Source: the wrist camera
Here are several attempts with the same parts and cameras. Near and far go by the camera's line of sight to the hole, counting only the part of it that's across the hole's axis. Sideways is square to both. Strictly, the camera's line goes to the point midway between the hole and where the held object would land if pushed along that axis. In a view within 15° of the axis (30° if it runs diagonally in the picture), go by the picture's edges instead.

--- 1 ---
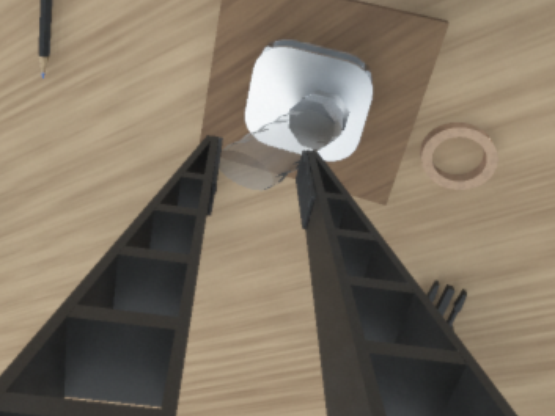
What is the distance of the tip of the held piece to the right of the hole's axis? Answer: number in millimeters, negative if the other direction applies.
1

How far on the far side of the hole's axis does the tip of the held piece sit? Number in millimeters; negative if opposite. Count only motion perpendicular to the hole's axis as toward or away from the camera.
-2

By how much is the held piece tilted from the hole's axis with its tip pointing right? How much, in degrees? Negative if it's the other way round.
23

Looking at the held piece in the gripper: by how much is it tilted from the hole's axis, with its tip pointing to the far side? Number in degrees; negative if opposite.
2

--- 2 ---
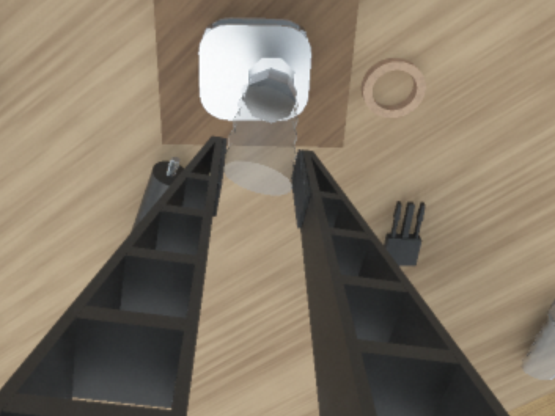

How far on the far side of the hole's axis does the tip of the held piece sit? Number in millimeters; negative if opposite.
-5

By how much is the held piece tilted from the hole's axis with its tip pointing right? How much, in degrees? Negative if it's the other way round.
7

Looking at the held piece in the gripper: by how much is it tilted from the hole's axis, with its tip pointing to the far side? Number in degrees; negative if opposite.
-6

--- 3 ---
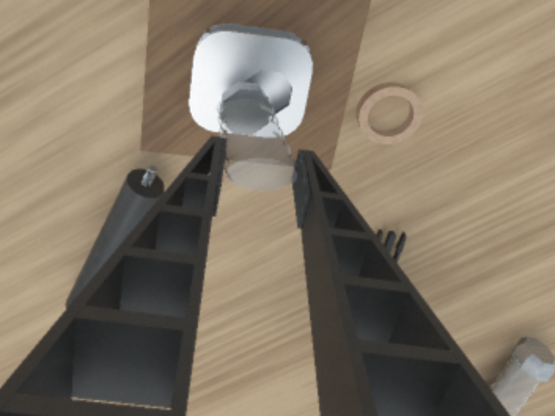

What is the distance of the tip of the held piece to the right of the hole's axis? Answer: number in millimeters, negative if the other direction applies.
-13

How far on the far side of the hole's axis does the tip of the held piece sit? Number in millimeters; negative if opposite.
2

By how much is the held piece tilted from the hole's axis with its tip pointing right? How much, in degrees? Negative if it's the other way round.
-6

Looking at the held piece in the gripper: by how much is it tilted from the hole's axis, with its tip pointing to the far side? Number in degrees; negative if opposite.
2

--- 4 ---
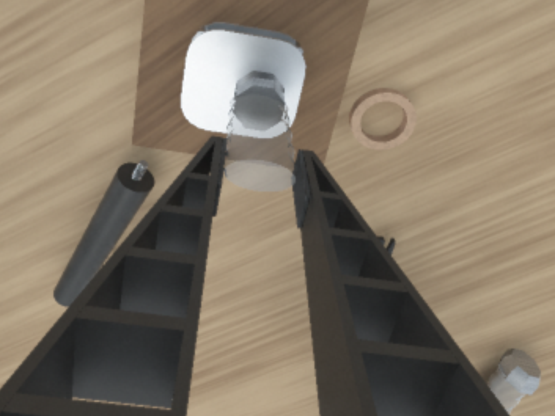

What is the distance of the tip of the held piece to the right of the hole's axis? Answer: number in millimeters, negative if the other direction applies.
0

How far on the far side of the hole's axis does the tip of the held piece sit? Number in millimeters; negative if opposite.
0

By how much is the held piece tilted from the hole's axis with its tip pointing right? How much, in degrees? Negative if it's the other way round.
0

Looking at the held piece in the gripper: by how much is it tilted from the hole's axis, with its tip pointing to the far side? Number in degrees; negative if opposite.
0

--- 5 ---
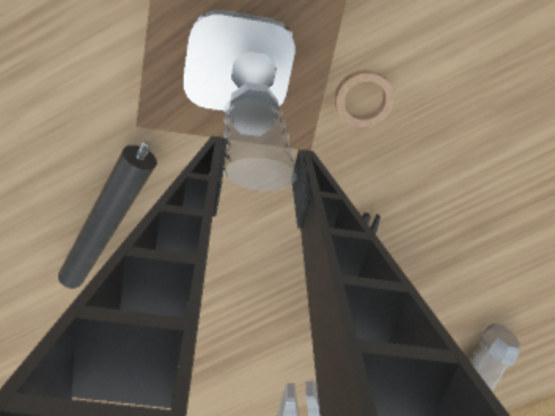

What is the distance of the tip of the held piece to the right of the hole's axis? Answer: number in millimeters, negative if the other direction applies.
-2

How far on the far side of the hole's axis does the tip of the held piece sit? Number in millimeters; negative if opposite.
5

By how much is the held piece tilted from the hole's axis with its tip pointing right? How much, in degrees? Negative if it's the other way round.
-1

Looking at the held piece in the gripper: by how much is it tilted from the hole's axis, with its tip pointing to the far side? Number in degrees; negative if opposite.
-1

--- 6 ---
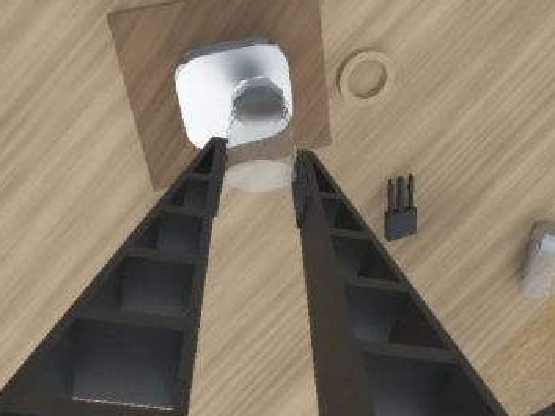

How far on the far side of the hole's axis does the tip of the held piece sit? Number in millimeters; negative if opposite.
-7

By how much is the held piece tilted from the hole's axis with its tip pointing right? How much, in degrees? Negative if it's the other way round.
13

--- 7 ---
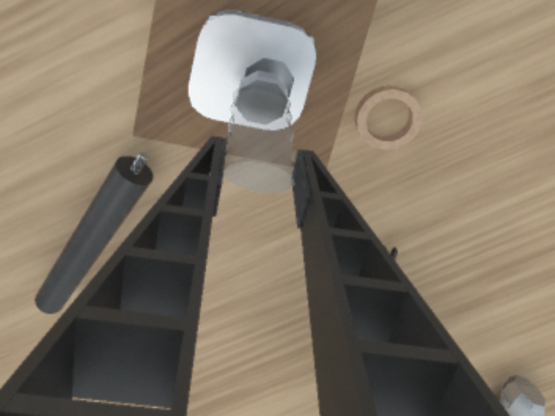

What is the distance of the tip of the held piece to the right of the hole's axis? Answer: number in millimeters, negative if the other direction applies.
-3

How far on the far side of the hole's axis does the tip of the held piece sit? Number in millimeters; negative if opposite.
2

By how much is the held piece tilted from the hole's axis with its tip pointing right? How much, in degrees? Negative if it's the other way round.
4

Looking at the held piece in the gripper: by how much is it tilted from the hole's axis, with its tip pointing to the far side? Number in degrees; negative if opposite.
-9

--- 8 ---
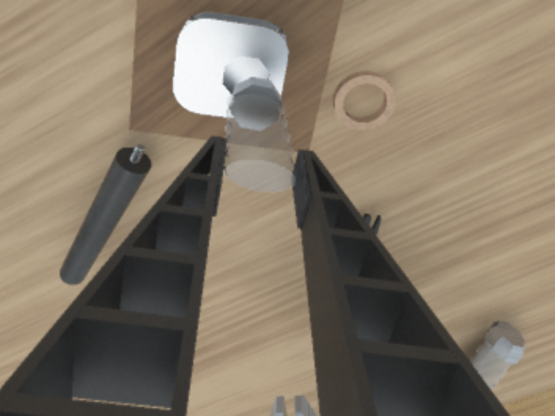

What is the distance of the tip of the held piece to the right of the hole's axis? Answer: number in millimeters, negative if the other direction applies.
5

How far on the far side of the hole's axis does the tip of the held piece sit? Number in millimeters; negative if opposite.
1

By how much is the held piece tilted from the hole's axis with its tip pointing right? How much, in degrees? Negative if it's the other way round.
-2

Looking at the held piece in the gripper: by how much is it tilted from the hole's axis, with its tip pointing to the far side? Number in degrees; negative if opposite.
0
